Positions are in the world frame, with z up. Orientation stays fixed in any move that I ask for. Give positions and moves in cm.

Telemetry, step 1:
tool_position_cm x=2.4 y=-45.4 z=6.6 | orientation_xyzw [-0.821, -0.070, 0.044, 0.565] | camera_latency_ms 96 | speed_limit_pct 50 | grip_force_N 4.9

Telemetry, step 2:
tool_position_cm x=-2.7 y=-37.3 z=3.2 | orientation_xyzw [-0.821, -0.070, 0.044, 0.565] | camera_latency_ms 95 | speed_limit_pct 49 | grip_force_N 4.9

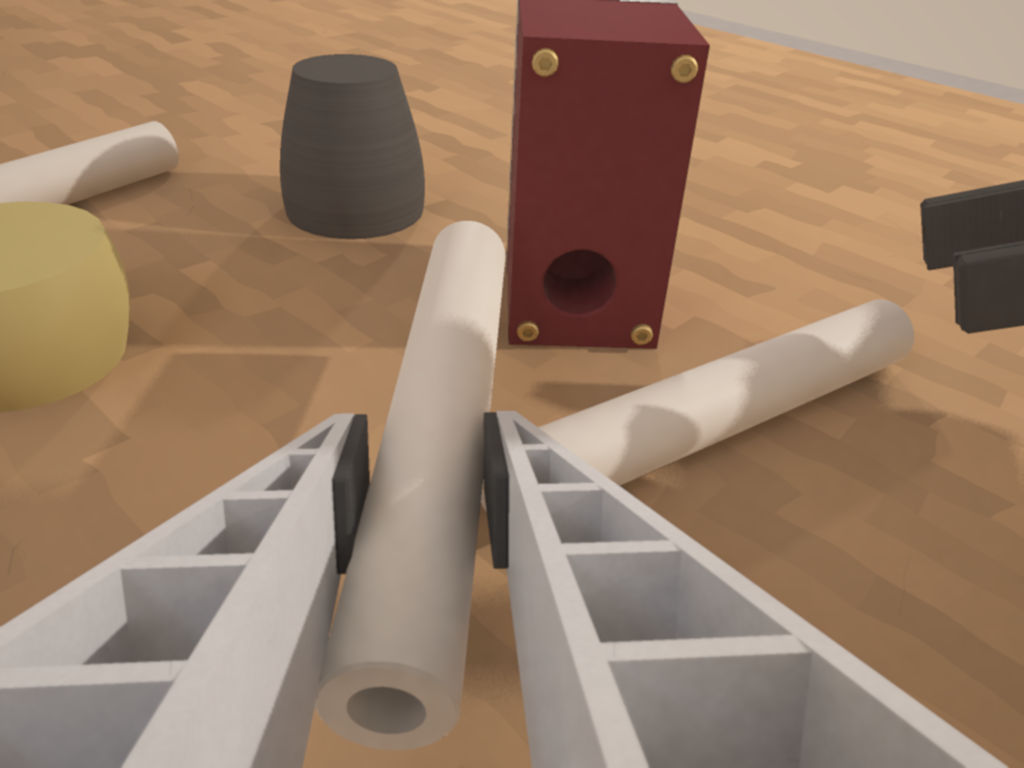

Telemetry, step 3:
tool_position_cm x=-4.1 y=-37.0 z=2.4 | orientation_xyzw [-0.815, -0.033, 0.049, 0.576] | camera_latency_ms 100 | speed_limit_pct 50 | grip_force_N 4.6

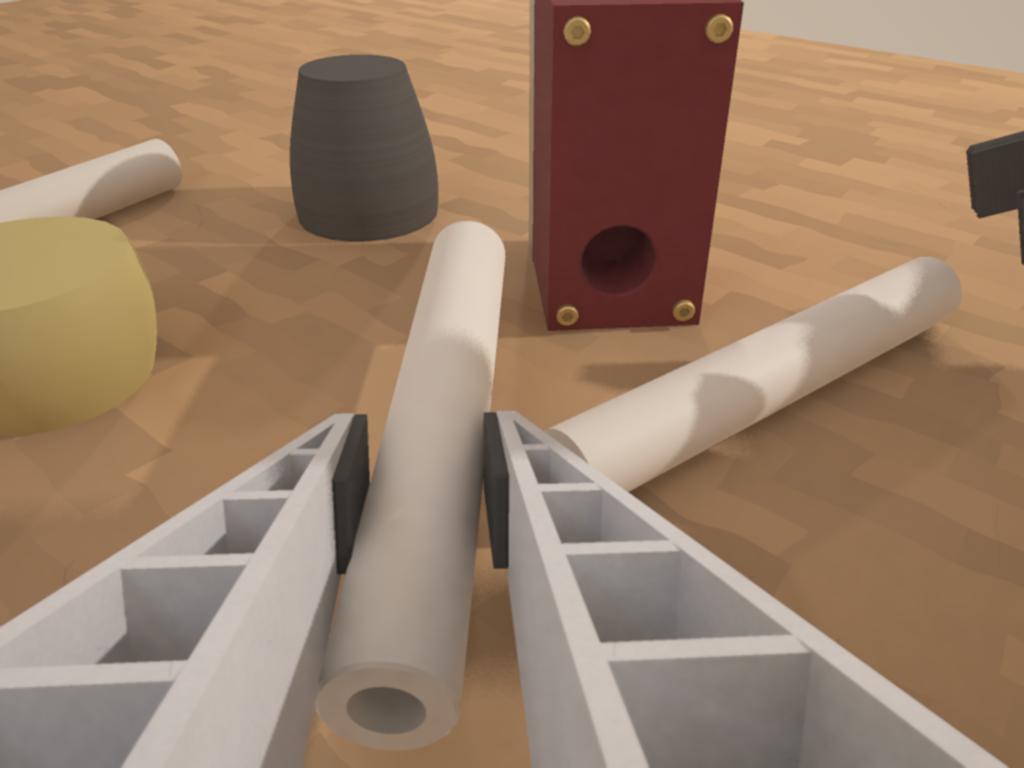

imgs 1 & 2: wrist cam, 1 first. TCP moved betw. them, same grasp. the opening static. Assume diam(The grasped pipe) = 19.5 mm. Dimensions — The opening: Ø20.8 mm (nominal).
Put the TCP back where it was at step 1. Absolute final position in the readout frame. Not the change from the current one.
x=2.4 y=-45.4 z=6.6

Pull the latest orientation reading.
[-0.815, -0.033, 0.049, 0.576]

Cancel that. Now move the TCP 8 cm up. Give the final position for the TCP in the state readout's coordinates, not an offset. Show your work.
Now at x=-4.1 y=-37.0 z=2.4
Move by x=0.0 y=0.0 z=8.0
x: -4.1 + 0.0 = -4.1
y: -37.0 + 0.0 = -37.0
z: 2.4 + 8.0 = 10.4
Final answer: x=-4.1 y=-37.0 z=10.4
